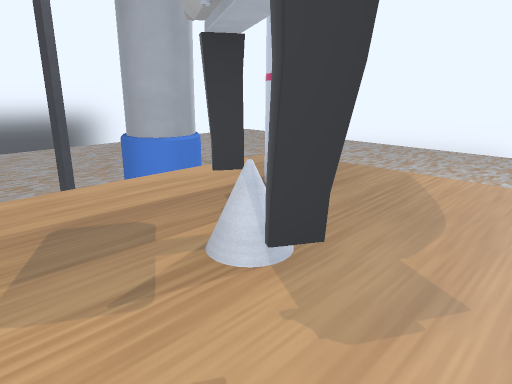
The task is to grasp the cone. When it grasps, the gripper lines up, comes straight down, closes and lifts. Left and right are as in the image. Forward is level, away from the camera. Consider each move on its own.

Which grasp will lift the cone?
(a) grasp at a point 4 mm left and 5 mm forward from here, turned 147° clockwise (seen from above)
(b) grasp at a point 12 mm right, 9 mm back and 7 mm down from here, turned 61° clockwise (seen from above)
(a)
